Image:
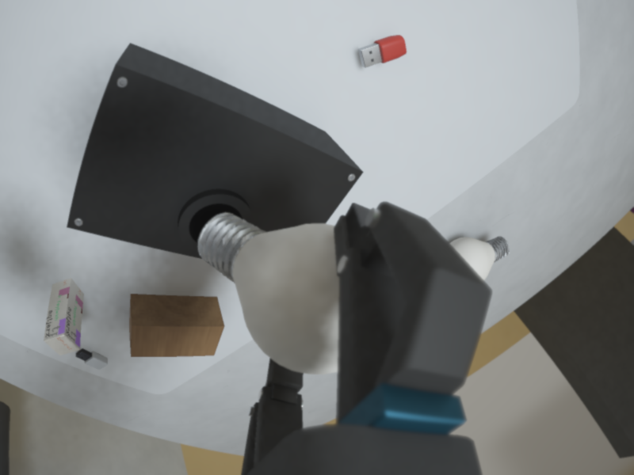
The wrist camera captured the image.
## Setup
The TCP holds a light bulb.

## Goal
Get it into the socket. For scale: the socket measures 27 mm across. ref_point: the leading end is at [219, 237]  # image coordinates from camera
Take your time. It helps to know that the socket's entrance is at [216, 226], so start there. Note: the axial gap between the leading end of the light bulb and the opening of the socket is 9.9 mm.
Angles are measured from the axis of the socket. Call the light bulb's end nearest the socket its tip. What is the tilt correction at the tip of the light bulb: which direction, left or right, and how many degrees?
Right, 29.2°
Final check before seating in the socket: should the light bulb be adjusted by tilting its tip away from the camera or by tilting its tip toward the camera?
It should be adjusted by tilting its tip 4.6° toward the camera.
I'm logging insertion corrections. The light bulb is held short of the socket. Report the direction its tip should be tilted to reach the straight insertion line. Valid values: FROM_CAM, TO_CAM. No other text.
TO_CAM
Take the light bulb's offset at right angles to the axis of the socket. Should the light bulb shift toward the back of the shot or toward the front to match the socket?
Toward the back
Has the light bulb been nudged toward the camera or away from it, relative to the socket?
Toward it
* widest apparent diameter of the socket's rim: 55 px
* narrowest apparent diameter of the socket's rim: 43 px
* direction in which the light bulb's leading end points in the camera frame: [-0.77, -0.38, 0.51]
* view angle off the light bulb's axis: 45.6°
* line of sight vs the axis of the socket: 39.4°
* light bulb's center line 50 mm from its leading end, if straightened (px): [243, 325]
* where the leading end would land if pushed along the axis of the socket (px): [215, 224]
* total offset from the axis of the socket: 1 mm
